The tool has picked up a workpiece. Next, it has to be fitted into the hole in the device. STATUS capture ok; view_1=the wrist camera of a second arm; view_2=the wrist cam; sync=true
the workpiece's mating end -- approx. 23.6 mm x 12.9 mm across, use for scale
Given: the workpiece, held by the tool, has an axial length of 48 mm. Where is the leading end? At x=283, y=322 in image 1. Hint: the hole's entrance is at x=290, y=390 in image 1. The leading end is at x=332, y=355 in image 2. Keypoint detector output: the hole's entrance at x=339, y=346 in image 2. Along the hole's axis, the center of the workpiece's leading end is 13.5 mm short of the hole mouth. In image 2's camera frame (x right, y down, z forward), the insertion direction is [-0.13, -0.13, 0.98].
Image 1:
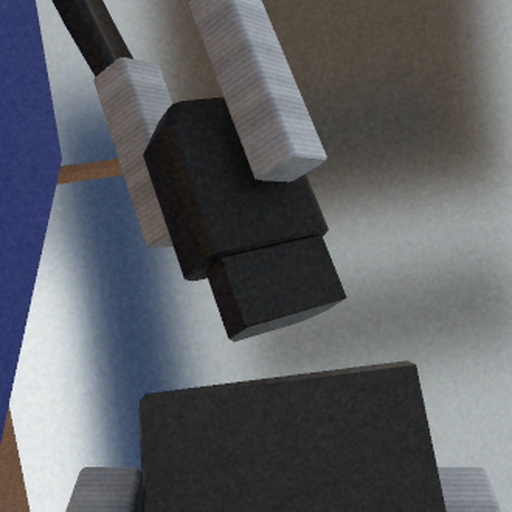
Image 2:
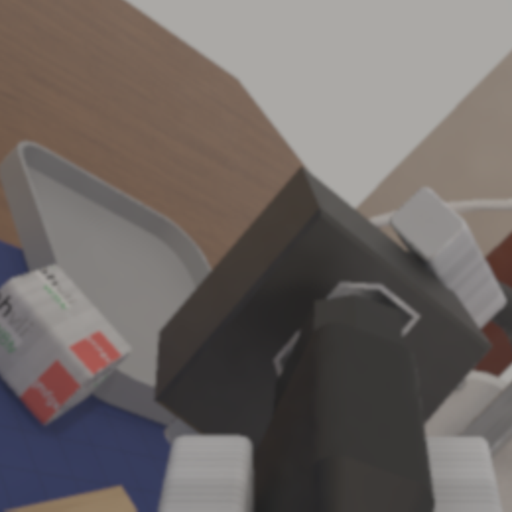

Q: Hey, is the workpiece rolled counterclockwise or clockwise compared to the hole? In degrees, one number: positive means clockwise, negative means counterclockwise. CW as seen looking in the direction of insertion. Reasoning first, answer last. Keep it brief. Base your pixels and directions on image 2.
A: Across its leading end, its midline runs from x=294, y=341 to x=369, y=369
Matched to the hole, that would run from x=302, y=332 to x=362, y=378
So it's rolled about 19° counterclockwise
Answer: -19

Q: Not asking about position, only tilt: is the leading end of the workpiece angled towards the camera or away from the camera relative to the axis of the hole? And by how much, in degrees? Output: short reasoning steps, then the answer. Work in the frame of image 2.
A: Leading end at x=332, y=355
30 mm back along its center line: x=333, y=491
If it were straight, that would be at x=364, y=455
The difference has a component of 26.4 px away from the camera
At about 7.02 px/mm, that's 26.4 / 7.02 = 3.8 mm
Its tail end leans asin(3.8 / 30) = 7° that way, so its leading end points towards the camera
Answer: 7 degrees towards

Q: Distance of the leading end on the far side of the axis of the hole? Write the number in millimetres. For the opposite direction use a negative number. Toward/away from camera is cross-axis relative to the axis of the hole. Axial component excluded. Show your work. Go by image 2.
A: Image 2: leading end at x=332, y=355, hole at x=339, y=346
Image 1: leading end at x=283, y=322, hole at x=290, y=390
Let g be the gap along the axis, d the offset away from image 2's camera, and s the offset to the right in image 2
s ≈ -1.6 mm
In image 2 it looks 0.9 mm out along the axis: 0.43 g + 0.9 d + 0.01 s = 0.9
In image 1 it looks 12.8 mm out along the axis: 0.99 g + 0.1 d + 0.04 s = 12.8
Solving: g = 13.5 mm, d = -5.5 mm
Answer: -5.5

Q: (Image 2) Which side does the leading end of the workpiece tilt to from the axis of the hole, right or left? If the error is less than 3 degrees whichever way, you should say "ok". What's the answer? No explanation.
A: right

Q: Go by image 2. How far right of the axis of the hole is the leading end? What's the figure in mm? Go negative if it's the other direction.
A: -1.6

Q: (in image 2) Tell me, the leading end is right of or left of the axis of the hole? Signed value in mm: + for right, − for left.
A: -1.6
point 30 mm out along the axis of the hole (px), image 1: x=268, y=233
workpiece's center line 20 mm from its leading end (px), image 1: x=248, y=228
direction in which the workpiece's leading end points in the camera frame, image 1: [0.35, 0.88, -0.33]
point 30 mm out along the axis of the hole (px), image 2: x=370, y=434
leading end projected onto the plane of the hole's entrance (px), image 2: x=321, y=321
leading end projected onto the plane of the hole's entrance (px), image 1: x=293, y=394

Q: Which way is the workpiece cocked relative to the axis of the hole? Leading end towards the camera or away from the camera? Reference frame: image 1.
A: away

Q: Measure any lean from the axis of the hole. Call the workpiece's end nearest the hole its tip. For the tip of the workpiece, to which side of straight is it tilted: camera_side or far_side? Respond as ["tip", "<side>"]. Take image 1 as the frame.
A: ["tip", "far_side"]
